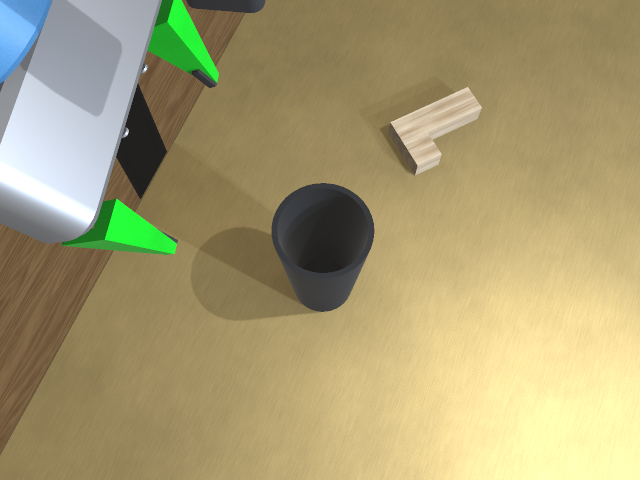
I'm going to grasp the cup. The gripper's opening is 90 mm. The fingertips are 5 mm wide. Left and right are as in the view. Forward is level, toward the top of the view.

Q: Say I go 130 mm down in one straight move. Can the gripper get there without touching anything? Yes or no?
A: Yes
